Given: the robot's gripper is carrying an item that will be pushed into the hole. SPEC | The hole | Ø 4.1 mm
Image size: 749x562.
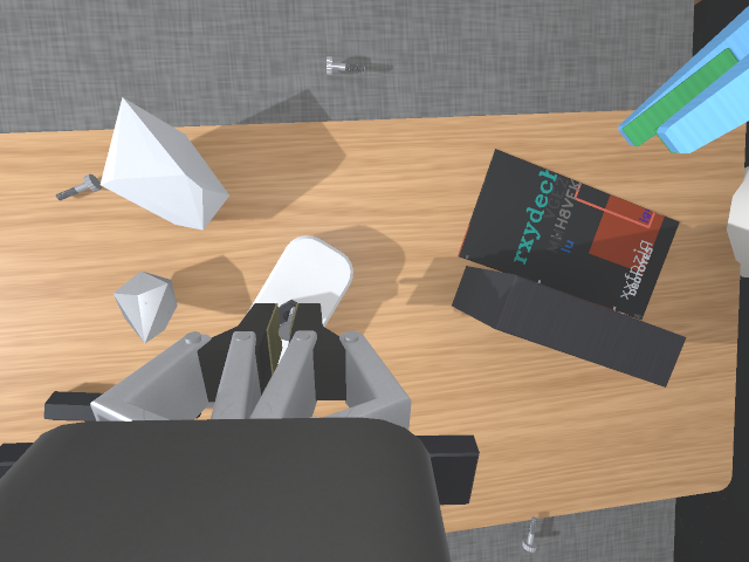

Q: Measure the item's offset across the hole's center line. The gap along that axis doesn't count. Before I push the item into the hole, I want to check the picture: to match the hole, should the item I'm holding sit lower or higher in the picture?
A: lower
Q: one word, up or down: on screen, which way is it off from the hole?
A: up
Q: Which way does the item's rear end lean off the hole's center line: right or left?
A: Left
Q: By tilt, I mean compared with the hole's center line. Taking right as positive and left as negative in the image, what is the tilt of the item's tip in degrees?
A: 4°
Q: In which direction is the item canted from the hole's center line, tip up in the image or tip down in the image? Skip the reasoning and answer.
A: Up
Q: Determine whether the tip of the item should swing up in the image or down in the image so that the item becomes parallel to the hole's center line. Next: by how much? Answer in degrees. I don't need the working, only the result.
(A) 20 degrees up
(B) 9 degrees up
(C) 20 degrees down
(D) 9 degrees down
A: C
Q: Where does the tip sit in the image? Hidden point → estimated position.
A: (294, 310)
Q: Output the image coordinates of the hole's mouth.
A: (289, 316)
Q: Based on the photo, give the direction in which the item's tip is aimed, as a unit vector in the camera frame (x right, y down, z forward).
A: [-0.04, -0.44, 0.89]
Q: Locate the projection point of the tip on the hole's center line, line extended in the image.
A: (288, 317)
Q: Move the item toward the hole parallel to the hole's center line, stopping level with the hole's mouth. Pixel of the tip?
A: (294, 309)
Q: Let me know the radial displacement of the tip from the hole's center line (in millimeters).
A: 4
